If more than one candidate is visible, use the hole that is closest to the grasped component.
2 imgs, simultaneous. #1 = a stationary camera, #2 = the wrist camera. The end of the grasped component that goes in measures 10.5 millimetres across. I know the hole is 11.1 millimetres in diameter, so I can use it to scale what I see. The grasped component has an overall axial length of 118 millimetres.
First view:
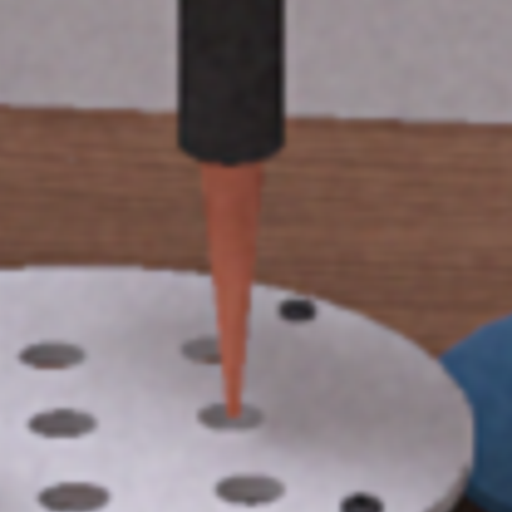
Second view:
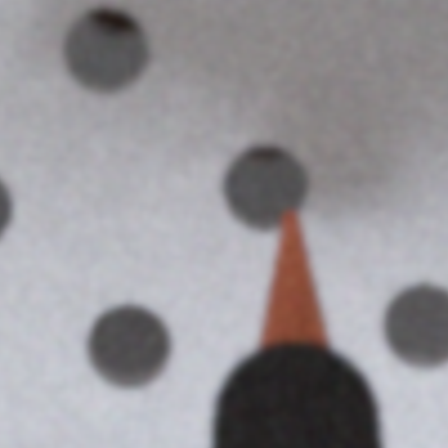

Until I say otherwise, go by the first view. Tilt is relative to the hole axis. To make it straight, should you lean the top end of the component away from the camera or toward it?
away
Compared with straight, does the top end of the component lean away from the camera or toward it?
toward
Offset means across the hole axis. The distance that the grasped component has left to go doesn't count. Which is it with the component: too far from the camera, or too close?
Too close to the camera, 4.3 mm.
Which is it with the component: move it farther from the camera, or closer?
Move it farther from the camera, 4.3 mm.
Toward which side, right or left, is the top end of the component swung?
left
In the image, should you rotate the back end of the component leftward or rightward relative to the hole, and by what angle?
Rightward, 2°
